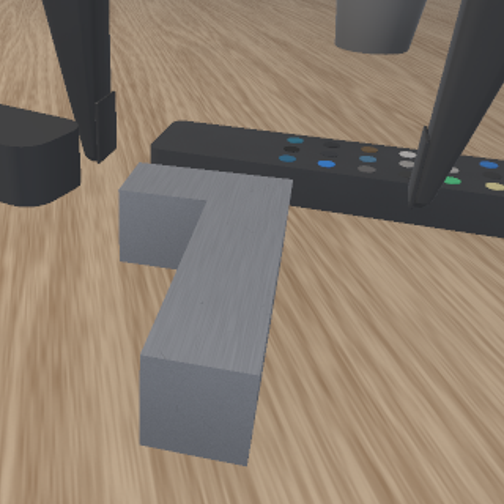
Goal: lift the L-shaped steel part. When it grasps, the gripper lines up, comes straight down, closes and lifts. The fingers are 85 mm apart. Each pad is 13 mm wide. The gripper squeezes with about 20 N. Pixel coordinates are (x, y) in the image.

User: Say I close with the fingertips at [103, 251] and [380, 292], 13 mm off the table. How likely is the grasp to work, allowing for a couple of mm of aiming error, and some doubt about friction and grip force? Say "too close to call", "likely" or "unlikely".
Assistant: likely
